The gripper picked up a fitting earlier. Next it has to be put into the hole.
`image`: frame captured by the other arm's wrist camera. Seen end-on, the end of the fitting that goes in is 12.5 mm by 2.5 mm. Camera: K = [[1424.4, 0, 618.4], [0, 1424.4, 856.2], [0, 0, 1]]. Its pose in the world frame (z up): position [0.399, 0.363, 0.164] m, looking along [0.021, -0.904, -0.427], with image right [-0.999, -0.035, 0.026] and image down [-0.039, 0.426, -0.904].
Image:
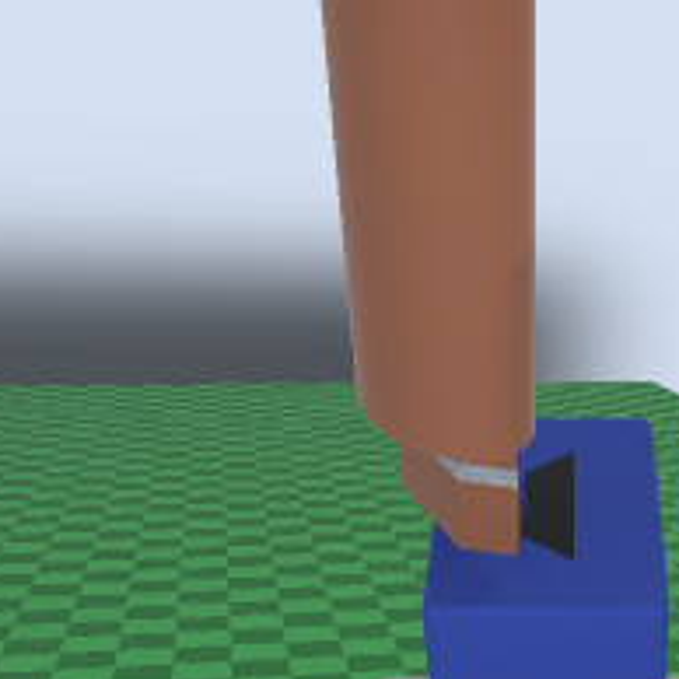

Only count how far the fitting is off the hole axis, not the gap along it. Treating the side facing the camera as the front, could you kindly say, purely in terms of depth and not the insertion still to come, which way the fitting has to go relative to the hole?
Toward the back
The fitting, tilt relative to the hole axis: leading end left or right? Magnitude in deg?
Left, 1.2 degrees
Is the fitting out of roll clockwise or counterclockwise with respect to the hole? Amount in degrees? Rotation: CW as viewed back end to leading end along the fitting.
Counterclockwise, 29.3 degrees
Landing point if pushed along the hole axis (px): [451, 532]
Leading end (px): [450, 513]
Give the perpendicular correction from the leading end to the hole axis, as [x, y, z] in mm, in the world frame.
[-5.5, -3.8, 1.2]
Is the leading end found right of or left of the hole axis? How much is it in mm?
Left, 6 mm
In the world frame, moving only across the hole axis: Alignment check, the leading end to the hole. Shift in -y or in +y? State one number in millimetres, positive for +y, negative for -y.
-4
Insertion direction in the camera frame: [-0.01, 0.74, 0.67]
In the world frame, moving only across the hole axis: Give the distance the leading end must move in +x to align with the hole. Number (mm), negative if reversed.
-6
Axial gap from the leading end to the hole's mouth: 1 mm
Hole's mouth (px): [548, 503]
